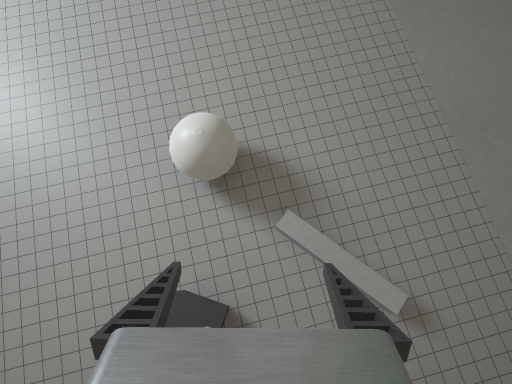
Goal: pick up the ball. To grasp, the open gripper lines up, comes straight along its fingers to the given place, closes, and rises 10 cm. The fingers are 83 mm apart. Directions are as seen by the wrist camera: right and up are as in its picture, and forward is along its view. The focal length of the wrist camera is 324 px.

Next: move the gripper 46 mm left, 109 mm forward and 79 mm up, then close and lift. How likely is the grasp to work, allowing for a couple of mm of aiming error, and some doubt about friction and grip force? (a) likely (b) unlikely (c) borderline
b

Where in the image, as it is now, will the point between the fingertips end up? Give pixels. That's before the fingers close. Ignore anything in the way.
(203, 154)

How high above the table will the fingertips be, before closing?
62 mm
